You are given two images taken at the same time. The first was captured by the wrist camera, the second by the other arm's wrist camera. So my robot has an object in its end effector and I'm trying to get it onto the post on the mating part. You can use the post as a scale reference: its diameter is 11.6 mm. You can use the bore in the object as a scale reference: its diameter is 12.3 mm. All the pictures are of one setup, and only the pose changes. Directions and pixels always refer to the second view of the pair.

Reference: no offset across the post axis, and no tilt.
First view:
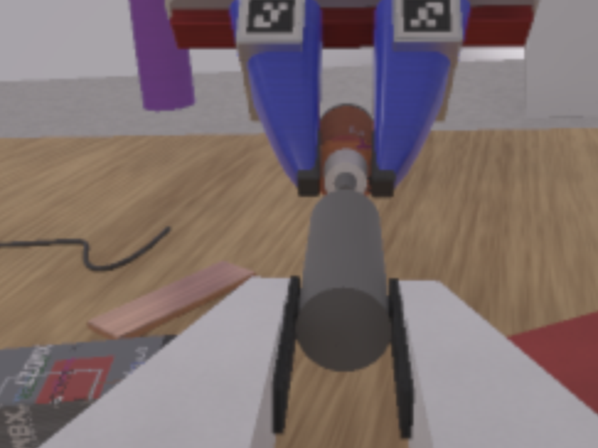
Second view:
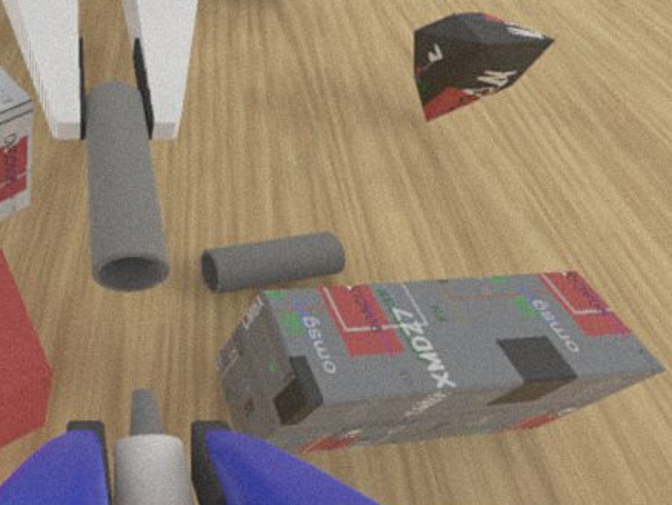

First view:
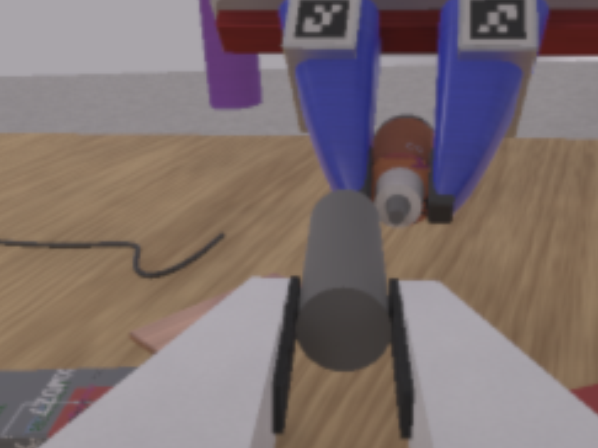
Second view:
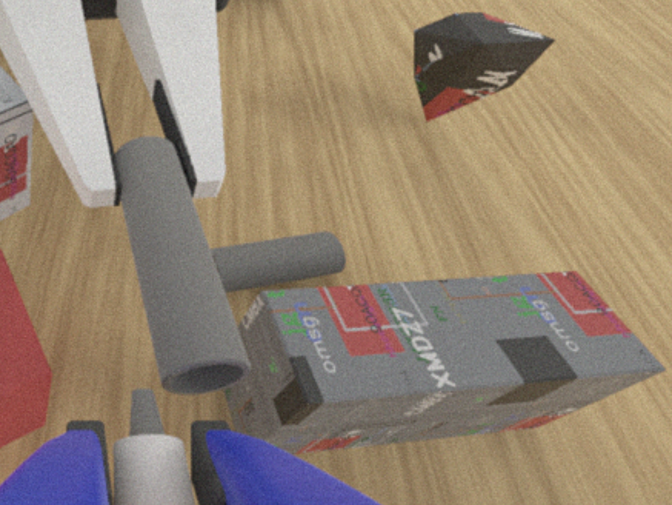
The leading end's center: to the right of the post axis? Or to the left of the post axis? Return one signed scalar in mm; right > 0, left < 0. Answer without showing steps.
10.5

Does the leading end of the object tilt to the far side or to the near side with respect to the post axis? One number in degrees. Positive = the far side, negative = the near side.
1

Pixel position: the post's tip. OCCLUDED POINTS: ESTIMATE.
[142, 392]

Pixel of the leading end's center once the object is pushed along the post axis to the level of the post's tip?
[209, 393]
